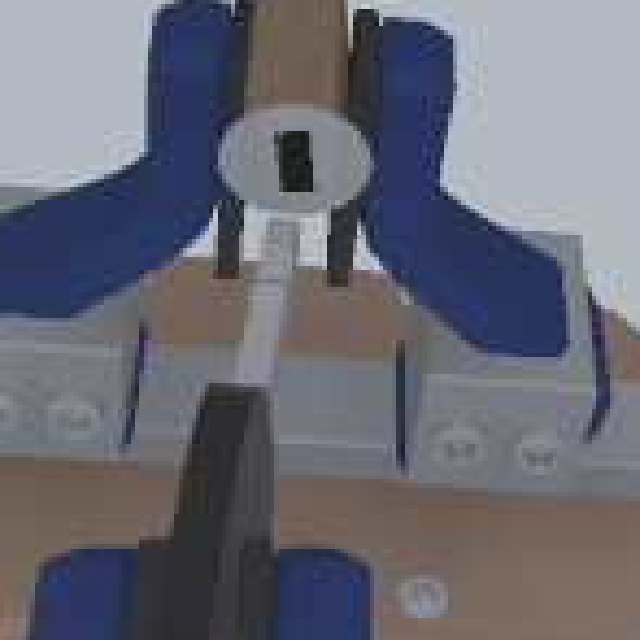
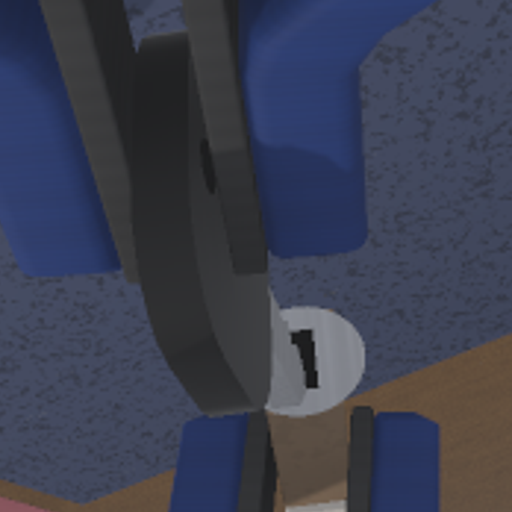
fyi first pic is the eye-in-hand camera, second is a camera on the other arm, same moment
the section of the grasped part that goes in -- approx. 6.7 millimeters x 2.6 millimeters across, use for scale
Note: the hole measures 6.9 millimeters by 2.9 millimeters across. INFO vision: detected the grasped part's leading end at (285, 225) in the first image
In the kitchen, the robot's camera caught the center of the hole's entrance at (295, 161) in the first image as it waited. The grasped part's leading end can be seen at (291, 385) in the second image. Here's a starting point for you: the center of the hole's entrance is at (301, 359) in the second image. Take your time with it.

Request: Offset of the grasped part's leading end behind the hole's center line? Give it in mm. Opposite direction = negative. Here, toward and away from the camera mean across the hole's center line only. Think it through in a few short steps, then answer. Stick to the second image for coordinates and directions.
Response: The second image: leading end at (291, 385), hole at (301, 359)
The first image: leading end at (285, 225), hole at (295, 161)
Let g be the gap along the axis, d the offset away from the second image's camera, and s the offset to the right in the second image
s ≈ -1.3 mm
In the second image it looks -2.2 mm out along the axis: 0.55 g + 0.83 d + 0.01 s = -2.2
In the first image it looks 5.3 mm out along the axis: 0.7 g - 0.71 d - 0.12 s = 5.3
Solving: g = 2.8 mm, d = -4.5 mm
So: -4.5
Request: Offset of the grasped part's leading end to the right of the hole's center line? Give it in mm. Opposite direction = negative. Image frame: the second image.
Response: -1.3
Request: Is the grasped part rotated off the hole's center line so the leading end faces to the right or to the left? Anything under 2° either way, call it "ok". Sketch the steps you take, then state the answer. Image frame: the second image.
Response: Leading end at (291, 385)
30 mm back along its center line: (212, 229)
If it were straight, that would be at (258, 170)
The difference has a component of 53.5 px to the left
At about 13.82 px/mm, that's 53.5 / 13.82 = 3.9 mm
Its back end leans asin(3.9 / 30) = 7° that way, so its leading end points to the right
So: Right
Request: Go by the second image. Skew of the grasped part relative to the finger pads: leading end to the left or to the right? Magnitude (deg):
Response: Right, 7°
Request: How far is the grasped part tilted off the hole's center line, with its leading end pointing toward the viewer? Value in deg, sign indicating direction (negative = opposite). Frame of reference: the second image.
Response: -9
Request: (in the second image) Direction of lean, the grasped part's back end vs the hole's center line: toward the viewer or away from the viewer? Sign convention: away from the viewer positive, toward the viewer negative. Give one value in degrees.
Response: -9
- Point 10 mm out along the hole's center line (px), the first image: (289, 250)
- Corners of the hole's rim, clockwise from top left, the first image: (274, 131), (309, 130), (315, 191), (280, 191)
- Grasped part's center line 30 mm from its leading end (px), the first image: (222, 561)
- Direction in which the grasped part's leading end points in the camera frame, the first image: [0.11, -0.81, 0.57]
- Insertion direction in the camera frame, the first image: [0.00, -0.71, 0.70]
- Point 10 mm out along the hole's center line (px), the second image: (292, 299)
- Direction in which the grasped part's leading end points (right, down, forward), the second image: [0.09, 0.51, 0.85]
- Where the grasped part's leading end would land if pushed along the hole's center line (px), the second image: (293, 401)
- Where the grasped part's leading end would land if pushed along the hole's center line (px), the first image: (286, 200)
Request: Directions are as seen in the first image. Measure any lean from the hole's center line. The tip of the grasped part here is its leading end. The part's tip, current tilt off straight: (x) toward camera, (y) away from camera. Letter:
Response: x
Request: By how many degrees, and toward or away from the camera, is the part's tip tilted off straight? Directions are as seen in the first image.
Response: 10 degrees, toward the camera.
